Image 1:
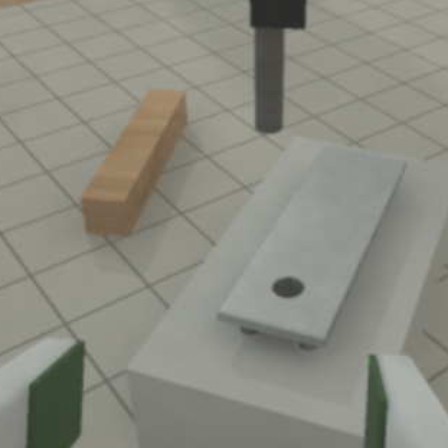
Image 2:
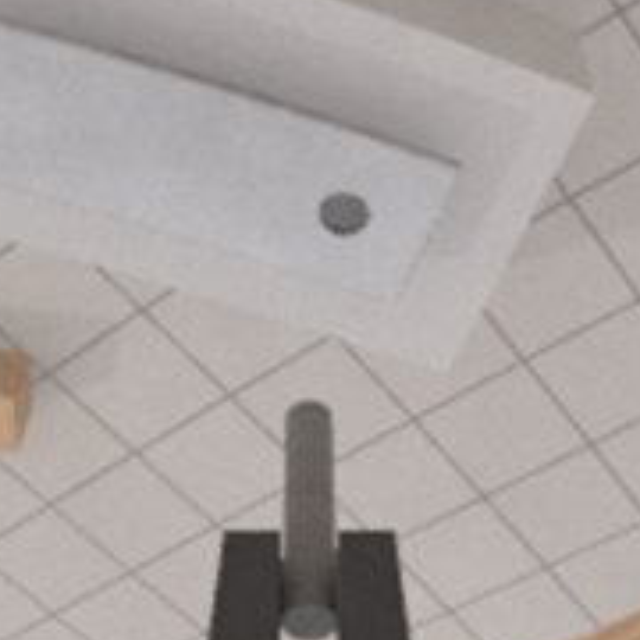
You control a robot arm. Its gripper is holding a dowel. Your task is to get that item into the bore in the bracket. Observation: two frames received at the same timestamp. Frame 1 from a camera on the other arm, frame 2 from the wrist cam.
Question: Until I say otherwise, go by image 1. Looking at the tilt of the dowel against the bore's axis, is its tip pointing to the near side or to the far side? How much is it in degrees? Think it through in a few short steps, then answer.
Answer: Tip at (269,126)
20 mm back along its center line: (269,39)
If it were straight, that would be at (267,37)
The difference has a component of 2.3 px to the near side
At about 2.09 px/mm, that's 2.3 / 2.09 = 1.1 mm
Its tail end leans asin(1.1 / 20) = 3° that way, so its tip points to the far side
So: far side, 3°
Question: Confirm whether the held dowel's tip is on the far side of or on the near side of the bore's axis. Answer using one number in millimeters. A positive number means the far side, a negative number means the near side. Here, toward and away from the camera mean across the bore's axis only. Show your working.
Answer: Image 1: tip at (269,126), bore at (288,286)
Image 2: tip at (309,418), bore at (344,216)
Let g be the gap along the axis, d the offset away from image 1's camera, and s the offset to the right in image 1
s ≈ -3.7 mm
In image 1 it looks 32.9 mm out along the axis: 0.75 g + 0.67 d + 0.01 s = 32.9
In image 2 it looks -2.7 mm across the axis (right is positive): -1.0 d - 0.08 s = -2.7
Solving: g = 41.2 mm, d = 3.0 mm
So: 3.0
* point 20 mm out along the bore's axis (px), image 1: (287,217)
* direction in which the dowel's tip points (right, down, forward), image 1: [-0.05, 0.82, 0.57]
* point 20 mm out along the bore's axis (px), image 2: (339,294)
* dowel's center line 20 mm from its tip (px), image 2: (309,531)
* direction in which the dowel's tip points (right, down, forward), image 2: [0.01, -0.71, 0.70]
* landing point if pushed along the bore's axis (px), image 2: (324,237)
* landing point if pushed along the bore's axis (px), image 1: (272,278)
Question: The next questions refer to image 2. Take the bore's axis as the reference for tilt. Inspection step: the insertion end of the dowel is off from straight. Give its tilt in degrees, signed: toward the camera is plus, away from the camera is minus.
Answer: -2°
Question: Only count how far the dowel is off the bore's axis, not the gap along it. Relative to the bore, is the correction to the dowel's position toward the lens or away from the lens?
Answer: Toward the lens
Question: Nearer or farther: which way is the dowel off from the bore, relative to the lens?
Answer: Farther
